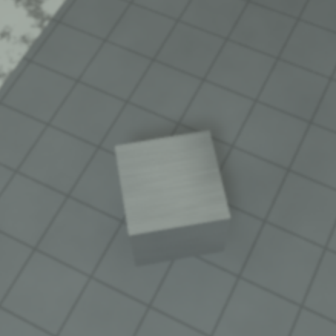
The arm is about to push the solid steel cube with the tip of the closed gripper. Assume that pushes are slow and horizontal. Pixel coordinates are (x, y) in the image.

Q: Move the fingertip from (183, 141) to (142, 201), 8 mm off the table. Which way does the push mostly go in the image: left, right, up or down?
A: down

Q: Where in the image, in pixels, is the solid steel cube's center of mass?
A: (171, 200)

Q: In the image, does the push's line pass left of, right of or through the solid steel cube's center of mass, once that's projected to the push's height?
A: Left of it

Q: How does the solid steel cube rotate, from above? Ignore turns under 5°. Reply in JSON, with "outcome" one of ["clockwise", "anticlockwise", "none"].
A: {"outcome": "anticlockwise"}
